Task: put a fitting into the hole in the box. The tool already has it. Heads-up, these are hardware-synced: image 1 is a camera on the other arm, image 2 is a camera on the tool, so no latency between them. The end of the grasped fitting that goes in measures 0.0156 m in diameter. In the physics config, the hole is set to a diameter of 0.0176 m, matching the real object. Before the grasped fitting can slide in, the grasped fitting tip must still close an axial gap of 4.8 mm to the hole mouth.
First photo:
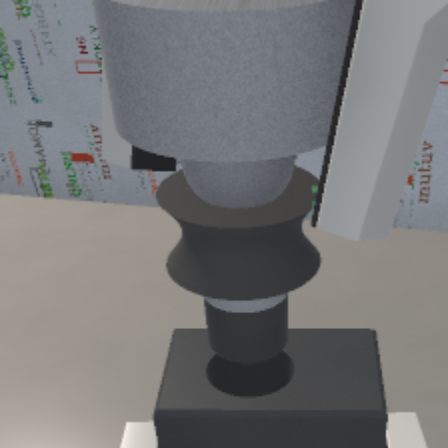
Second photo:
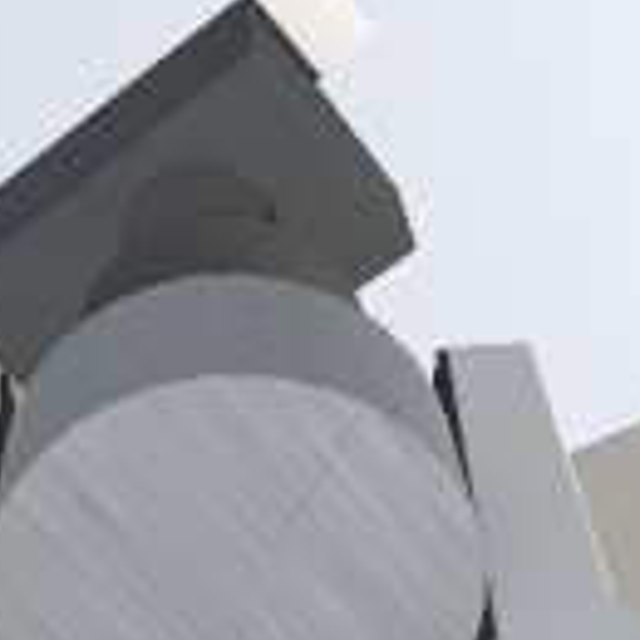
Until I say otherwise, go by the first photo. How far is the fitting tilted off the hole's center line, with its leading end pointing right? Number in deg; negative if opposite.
0
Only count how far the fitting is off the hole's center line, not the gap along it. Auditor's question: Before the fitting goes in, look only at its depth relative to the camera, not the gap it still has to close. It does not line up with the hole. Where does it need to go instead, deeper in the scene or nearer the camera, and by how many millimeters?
Nearer the camera, 2.9 mm
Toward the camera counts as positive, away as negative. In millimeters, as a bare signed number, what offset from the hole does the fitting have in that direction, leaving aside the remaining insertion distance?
-2.9
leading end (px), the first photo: [248, 340]
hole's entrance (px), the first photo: [250, 369]
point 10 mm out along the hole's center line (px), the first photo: [248, 326]
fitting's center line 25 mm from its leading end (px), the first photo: [241, 217]
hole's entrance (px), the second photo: [198, 242]
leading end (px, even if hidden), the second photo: [219, 278]
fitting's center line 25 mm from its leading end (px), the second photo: [224, 390]
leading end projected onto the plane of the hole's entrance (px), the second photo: [218, 260]
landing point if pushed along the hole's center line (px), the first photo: [249, 360]
